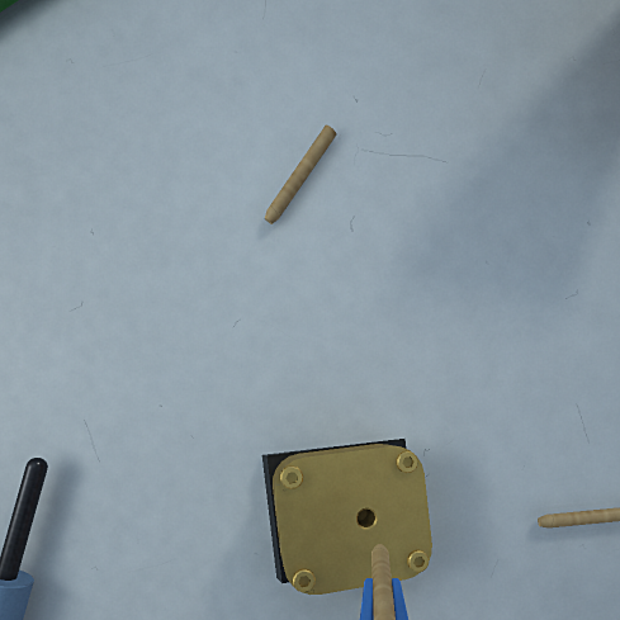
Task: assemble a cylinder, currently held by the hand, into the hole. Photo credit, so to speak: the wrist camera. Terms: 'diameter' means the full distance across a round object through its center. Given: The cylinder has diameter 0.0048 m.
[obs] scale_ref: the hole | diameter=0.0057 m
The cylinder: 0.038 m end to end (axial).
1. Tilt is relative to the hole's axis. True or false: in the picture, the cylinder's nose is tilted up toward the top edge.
True
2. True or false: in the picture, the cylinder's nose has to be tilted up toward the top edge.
False
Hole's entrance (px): [366, 518]
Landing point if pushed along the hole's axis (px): [367, 536]
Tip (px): [379, 549]
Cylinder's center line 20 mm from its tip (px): [382, 587]
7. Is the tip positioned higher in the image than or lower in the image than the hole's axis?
Lower
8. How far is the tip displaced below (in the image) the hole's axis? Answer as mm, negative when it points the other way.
5.7
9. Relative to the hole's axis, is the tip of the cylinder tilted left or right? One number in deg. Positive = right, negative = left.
11
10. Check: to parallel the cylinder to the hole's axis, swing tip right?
No
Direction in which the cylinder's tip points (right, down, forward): [0.00, -0.26, 0.96]
